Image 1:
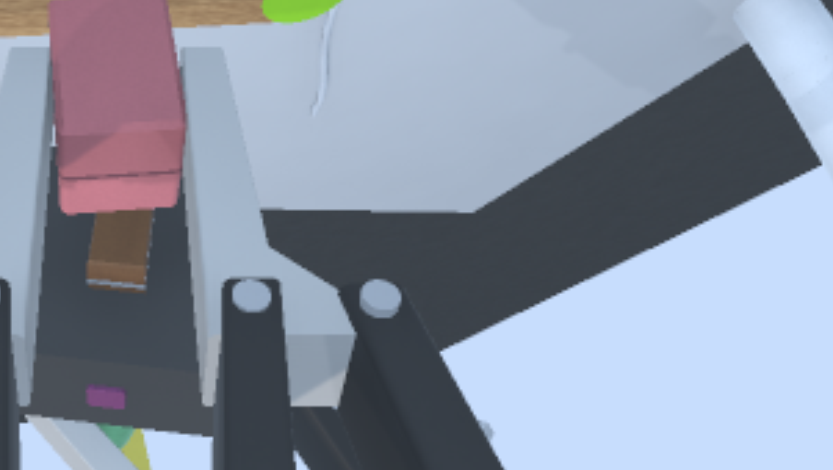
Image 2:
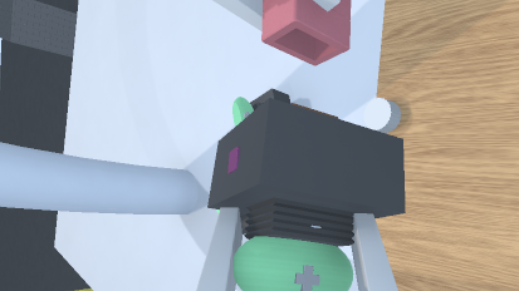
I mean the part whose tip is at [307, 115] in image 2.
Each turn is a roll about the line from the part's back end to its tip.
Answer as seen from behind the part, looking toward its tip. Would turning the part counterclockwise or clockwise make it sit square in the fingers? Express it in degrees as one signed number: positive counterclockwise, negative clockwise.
29
